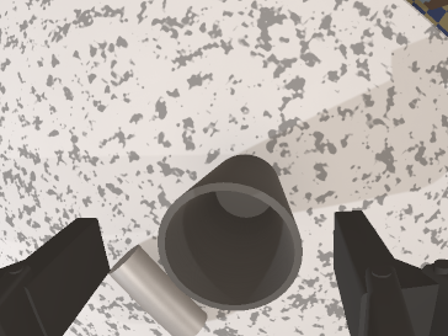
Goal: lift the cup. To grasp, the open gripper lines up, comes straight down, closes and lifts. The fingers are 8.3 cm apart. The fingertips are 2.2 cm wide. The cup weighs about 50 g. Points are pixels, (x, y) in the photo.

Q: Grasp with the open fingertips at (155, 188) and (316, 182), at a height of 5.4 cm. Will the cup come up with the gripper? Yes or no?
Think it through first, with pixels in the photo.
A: Way in: clear.
The fingers overlap it by 3.3 cm from their tips.
Width at the pads: 6.1 cm
Once gripped, the pads press on it about 5° from head-on.
Weight: about 50 g
Center of mass: (238, 213), 2.2 cm horizontally from the middle of where it's gripped
The pads can hold that.
Answer: Yes
